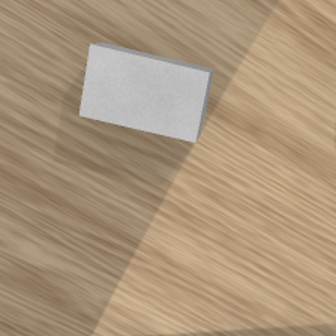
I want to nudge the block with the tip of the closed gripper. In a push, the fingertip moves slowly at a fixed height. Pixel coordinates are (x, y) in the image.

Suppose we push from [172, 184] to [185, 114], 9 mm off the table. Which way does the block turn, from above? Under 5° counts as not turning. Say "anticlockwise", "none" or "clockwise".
anticlockwise
